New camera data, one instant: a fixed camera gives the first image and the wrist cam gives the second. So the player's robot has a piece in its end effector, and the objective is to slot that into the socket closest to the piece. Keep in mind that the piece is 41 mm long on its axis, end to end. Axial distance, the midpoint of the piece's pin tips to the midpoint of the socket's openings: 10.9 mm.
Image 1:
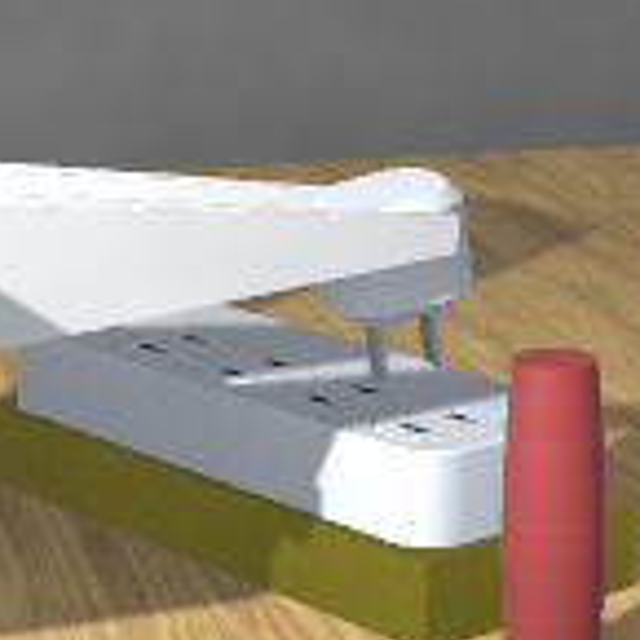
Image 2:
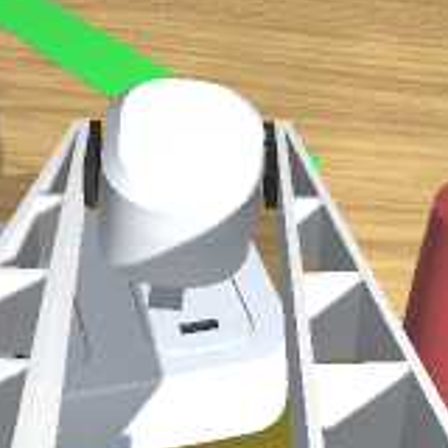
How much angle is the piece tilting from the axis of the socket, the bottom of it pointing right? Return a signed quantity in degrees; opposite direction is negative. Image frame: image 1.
+6
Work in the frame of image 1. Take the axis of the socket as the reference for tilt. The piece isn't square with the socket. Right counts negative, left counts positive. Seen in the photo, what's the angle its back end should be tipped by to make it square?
-6°
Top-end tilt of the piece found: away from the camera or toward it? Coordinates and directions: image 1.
The top end is tilted 8° toward the camera.
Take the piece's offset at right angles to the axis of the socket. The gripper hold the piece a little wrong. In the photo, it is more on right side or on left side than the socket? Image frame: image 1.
Left side
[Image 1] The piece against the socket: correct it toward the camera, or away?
toward the camera
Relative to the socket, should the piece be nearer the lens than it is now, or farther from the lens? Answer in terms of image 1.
Nearer
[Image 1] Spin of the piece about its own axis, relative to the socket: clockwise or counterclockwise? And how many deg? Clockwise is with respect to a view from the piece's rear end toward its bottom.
16 degrees clockwise
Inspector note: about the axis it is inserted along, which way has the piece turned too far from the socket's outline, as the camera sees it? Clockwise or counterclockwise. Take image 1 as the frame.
clockwise
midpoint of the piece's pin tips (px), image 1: x=406, y=371
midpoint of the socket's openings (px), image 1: x=437, y=423
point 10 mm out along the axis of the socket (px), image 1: x=437, y=378
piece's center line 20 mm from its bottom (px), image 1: x=395, y=284
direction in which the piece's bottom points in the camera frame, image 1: [0.11, 0.90, 0.41]
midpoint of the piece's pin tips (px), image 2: x=165, y=281
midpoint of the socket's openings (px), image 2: x=190, y=304
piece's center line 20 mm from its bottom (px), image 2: x=174, y=214
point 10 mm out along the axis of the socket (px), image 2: x=191, y=268
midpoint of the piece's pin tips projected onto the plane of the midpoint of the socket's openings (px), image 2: x=165, y=321
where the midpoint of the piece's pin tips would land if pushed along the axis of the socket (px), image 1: x=407, y=420
